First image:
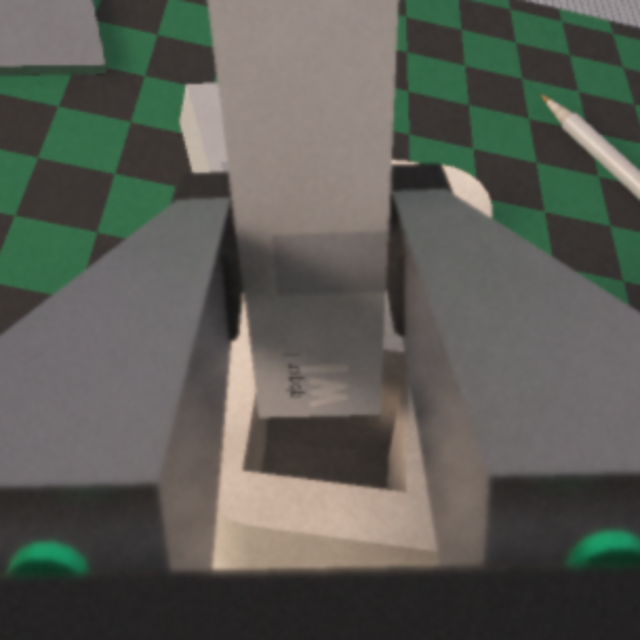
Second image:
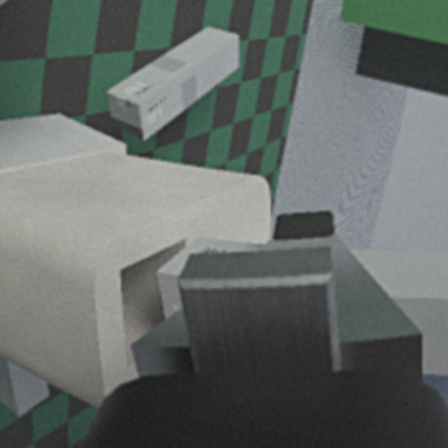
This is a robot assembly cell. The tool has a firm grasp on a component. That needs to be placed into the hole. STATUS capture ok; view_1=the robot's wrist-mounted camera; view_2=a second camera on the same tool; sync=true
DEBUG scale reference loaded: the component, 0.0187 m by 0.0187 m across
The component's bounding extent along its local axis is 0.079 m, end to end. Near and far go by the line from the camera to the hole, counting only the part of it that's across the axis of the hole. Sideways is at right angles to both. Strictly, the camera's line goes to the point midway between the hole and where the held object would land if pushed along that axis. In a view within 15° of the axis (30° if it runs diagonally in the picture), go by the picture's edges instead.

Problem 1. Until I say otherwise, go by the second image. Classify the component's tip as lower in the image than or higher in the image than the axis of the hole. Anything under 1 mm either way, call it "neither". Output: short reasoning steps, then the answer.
Leading end at (182, 287), hole at (157, 300)
Gap along the axis ≈ 3.8 mm
Pushed straight in, it lands at (168, 283)
Its miss has a component of 19.6 px toward the top of the picture
Scale that way ≈ 4.06 px/mm
Offset = 19.6 / 4.06 = 4.8 mm
=> Higher
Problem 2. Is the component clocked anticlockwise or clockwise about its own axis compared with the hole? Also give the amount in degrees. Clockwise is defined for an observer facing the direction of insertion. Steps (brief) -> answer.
Across its leading end, its midline runs from (176, 255) to (187, 317)
Matched to the hole, that would run from (178, 253) to (185, 320)
So it's rolled about 8° anticlockwise
=> Anticlockwise, 8°
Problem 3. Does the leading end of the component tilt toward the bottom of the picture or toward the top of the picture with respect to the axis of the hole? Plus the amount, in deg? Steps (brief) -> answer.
Leading end at (182, 287)
50 mm back along its center line: (396, 310)
If it were straight, that would be at (392, 331)
The difference has a component of 21.7 px toward the top of the picture
At about 4.74 px/mm, that's 21.7 / 4.74 = 4.6 mm
Its rear end leans asin(4.6 / 50) = 5° that way, so its leading end points toward the bottom of the picture
=> Down, 5°
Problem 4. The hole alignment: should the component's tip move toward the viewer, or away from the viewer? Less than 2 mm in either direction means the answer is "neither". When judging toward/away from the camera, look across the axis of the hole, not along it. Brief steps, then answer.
The second image: leading end at (182, 287), hole at (157, 300)
The first image: leading end at (317, 368), hole at (330, 408)
Let g be the gap along the axis, d the offset away from the second image's camera, and s the offset downward in the second image
s ≈ -4.8 mm
In the second image it looks 4.6 mm out along the axis: 0.84 g + 0.55 d + 0.01 s = 4.6
In the first image it looks -2.7 mm across the axis (right is positive): 0.52 d + 0.86 s = -2.7
Solving: g = 3.7 mm, d = 2.7 mm
=> Toward
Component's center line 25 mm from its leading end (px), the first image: (313, 263)
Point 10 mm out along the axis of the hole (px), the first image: (333, 375)
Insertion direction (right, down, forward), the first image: [0.01, 0.69, 0.72]
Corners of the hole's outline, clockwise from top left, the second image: (119, 269), (185, 238), (188, 325), (127, 366)
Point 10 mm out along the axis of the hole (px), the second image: (193, 311)
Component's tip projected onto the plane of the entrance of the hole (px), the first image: (316, 380)
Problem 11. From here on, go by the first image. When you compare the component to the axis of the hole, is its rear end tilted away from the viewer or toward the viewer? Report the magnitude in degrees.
Away, 4°
